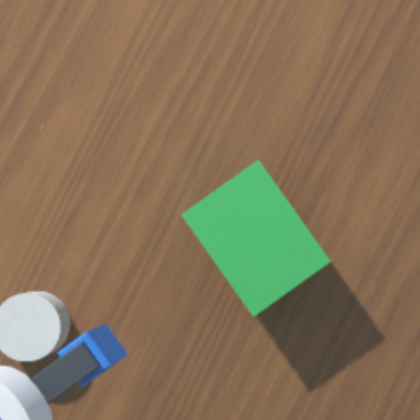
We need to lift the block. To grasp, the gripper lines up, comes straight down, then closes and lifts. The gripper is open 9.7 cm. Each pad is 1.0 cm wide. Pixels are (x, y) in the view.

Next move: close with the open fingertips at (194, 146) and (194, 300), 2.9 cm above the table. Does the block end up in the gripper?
No
